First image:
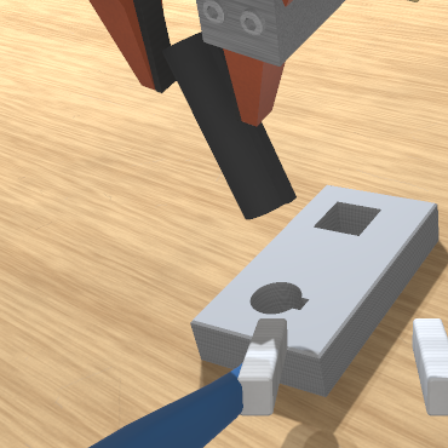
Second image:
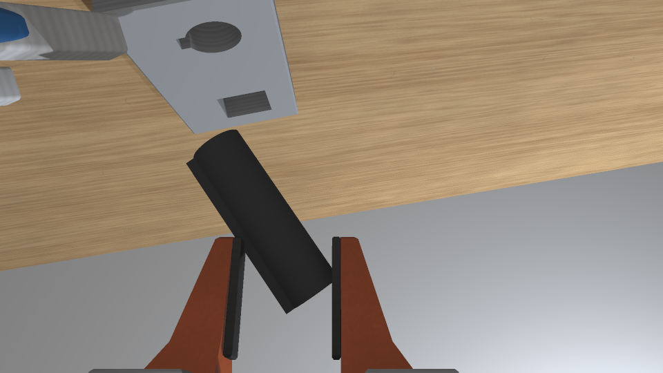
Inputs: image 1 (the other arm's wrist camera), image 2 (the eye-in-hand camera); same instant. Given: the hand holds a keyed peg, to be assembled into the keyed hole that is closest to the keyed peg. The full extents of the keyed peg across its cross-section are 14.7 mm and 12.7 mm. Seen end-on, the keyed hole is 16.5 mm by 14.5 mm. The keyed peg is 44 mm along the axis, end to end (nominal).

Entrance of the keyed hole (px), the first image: (276, 297)
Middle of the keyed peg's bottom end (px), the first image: (268, 208)
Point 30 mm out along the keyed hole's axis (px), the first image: (256, 203)
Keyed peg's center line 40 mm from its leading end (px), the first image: (193, 54)
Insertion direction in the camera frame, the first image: [0.10, 0.78, 0.62]
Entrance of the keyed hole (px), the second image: (213, 37)
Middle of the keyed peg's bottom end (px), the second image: (216, 145)
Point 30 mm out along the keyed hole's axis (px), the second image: (230, 144)
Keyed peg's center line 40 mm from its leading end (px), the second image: (308, 280)
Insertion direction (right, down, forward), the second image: [-0.20, -0.95, 0.24]
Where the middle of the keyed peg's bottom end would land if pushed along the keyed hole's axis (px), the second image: (200, 39)
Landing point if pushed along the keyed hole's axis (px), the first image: (286, 300)
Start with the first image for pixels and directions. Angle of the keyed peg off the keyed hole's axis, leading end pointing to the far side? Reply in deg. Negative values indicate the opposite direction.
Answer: -20
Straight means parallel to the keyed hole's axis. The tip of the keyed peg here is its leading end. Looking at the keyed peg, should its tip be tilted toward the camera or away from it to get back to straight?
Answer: away
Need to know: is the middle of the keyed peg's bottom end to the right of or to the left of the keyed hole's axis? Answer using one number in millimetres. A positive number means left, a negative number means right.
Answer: -3
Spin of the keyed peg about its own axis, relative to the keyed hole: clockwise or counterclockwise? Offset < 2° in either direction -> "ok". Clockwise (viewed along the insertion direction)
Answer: Counterclockwise
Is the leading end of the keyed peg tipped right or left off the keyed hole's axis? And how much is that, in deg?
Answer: Right, 14°
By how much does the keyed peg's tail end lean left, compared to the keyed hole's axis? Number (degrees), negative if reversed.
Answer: 14
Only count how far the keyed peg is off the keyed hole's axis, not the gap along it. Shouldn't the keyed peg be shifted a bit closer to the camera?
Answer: No
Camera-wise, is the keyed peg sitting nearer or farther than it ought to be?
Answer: nearer
